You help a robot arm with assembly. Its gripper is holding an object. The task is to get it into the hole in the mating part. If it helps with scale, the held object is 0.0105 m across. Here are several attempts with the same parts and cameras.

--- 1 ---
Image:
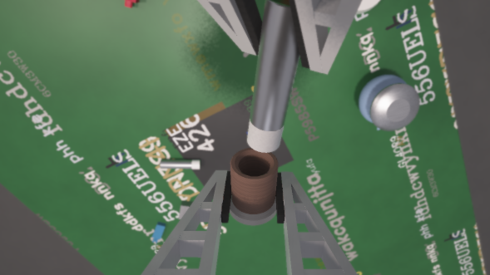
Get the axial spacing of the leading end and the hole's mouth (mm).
10.7 mm

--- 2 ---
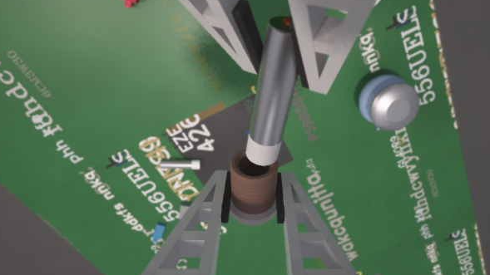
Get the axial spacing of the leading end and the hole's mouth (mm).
5.4 mm

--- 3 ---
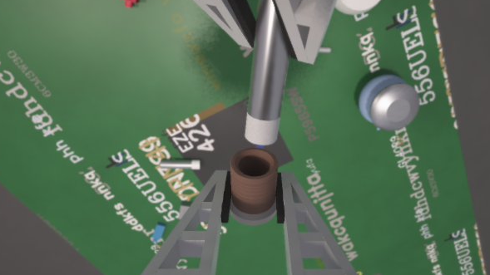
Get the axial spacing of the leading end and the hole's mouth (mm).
9.8 mm
